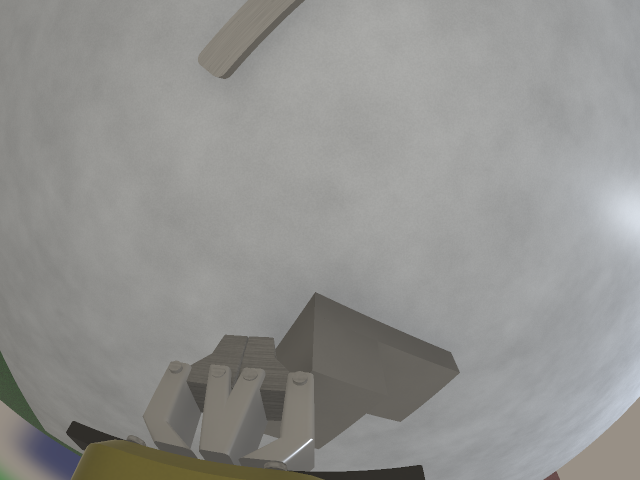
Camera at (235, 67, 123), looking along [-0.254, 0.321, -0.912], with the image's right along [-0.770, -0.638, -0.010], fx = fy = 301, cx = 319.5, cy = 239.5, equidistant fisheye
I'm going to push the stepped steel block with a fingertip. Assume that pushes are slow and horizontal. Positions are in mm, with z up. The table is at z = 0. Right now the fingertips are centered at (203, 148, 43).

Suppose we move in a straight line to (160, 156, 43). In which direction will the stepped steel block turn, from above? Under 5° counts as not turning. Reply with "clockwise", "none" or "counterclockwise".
none
